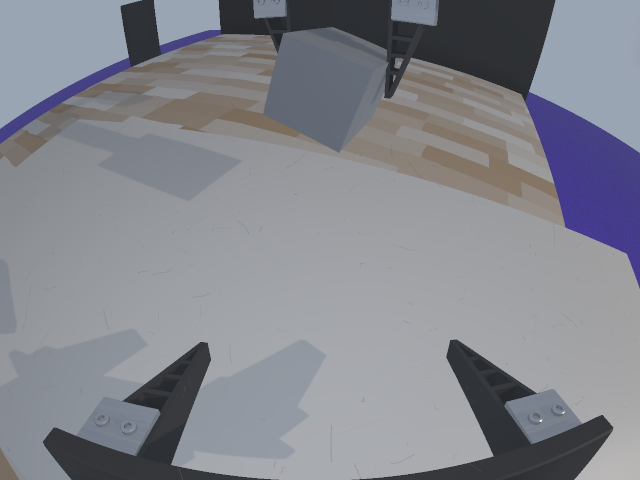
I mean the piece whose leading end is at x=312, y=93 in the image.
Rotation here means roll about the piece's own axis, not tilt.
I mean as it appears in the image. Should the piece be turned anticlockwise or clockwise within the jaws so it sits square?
anticlockwise

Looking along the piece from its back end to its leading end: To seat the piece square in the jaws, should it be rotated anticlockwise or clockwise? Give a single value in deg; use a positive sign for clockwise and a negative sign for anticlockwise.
19
